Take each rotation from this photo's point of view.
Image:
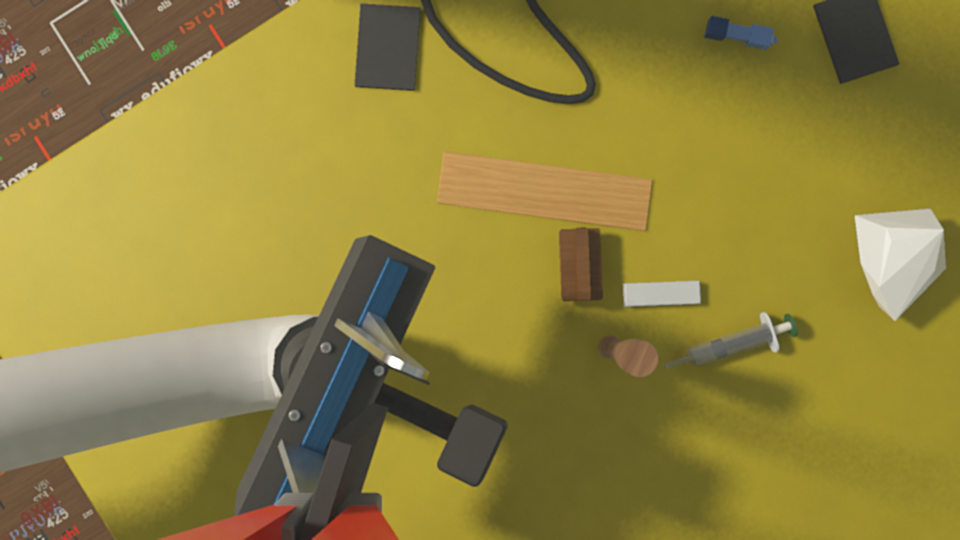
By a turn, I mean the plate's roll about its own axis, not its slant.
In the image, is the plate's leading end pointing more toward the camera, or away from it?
away
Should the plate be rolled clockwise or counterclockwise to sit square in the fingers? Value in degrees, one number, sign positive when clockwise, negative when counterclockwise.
-17.6
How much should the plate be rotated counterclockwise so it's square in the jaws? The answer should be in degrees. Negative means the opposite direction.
17.6
